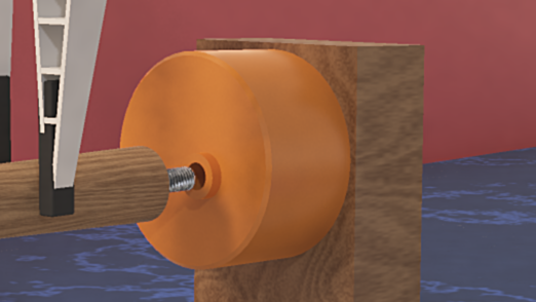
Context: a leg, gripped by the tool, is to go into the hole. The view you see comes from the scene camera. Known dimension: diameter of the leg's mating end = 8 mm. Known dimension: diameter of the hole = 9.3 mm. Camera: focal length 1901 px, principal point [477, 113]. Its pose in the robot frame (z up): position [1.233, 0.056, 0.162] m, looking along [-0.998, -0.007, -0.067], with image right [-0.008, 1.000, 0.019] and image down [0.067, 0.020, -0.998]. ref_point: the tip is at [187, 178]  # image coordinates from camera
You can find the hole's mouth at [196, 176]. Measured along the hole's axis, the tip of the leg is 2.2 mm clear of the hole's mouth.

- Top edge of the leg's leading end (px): [186, 166]
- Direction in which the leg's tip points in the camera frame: [0.60, -0.06, 0.80]
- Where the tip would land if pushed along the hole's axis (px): [192, 177]
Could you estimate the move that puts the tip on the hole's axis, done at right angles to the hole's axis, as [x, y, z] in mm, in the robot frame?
[1.1, 1.4, 0.6]
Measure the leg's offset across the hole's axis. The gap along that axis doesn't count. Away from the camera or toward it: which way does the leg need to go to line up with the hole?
toward
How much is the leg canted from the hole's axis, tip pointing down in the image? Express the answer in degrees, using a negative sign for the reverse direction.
-1
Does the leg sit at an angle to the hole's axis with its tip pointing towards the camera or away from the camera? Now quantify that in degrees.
Away, 1 degree
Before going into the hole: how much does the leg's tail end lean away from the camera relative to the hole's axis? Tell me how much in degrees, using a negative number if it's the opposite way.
-1
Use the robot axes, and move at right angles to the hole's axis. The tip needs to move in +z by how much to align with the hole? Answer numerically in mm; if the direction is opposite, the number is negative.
0.6
